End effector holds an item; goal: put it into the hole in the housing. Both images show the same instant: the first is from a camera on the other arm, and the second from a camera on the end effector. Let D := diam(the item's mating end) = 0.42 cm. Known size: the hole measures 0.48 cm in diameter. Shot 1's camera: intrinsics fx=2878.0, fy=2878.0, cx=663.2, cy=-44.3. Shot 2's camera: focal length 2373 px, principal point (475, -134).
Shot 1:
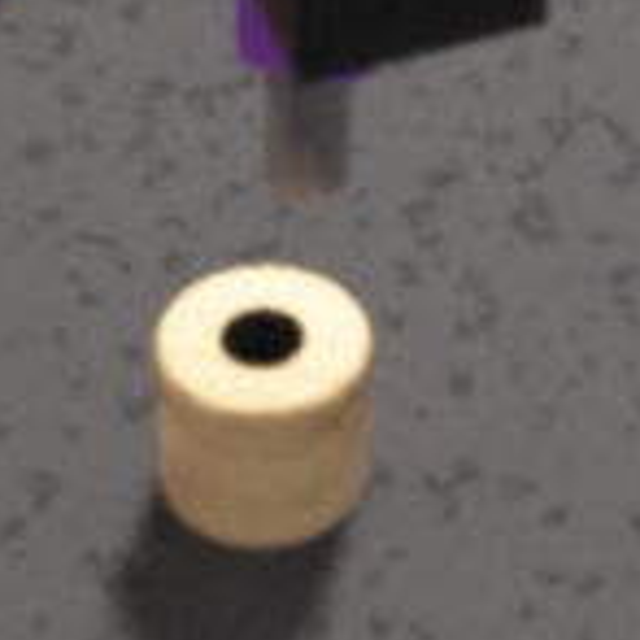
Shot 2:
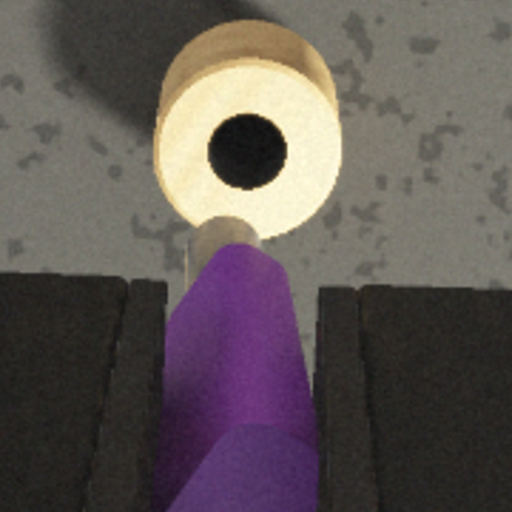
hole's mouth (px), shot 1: (262, 337)
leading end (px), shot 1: (306, 175)
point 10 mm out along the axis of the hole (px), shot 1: (260, 201)
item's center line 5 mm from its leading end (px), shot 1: (308, 98)
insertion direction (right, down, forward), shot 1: [-0.08, 0.78, 0.62]
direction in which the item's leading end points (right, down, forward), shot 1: [-0.09, 0.81, 0.58]
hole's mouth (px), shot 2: (247, 151)
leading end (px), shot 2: (224, 250)
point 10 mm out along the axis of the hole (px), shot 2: (246, 202)
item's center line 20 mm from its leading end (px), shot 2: (232, 402)
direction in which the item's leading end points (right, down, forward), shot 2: [-0.12, -0.20, 0.97]
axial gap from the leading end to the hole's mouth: 12 mm
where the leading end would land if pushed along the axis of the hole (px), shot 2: (227, 184)
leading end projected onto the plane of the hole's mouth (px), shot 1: (306, 341)

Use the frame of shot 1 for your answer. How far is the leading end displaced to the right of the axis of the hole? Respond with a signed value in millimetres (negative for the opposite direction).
2

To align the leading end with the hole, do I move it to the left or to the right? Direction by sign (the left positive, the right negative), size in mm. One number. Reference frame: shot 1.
2

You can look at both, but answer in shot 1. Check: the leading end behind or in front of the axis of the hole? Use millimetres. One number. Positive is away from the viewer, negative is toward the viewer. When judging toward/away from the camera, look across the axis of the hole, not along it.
0
